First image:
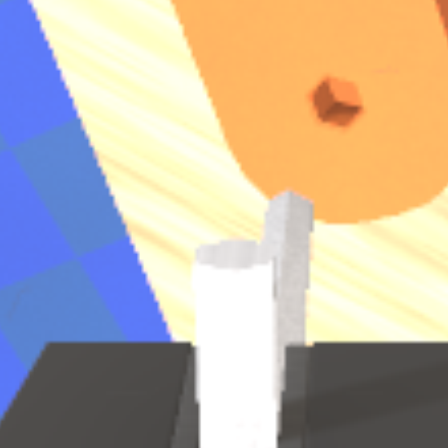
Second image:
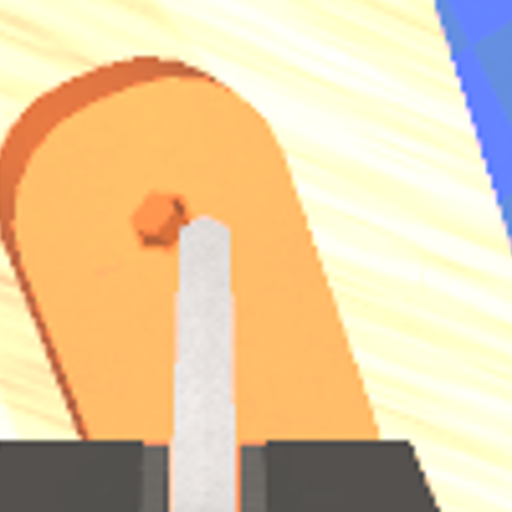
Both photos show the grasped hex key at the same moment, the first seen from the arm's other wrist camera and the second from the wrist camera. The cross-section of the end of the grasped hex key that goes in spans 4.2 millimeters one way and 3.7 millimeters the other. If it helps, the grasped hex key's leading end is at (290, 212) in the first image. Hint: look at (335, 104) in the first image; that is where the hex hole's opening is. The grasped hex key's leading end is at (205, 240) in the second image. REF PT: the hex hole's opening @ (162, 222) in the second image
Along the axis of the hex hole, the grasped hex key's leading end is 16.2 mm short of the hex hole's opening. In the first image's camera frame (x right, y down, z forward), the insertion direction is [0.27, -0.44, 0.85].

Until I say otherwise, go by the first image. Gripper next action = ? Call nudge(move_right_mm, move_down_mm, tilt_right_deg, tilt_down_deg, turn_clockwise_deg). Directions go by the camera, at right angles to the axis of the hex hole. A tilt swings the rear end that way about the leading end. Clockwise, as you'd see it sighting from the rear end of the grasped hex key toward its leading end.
nudge(-1.0, -2.7, -16, 5, -19)
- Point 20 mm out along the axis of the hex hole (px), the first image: (261, 201)
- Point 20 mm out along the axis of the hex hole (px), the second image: (232, 288)
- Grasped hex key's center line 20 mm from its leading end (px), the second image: (204, 346)
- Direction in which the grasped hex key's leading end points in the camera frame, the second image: [0.00, -0.33, 0.94]
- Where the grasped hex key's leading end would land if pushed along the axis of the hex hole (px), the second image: (150, 190)
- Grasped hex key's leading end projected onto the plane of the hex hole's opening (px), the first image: (346, 133)
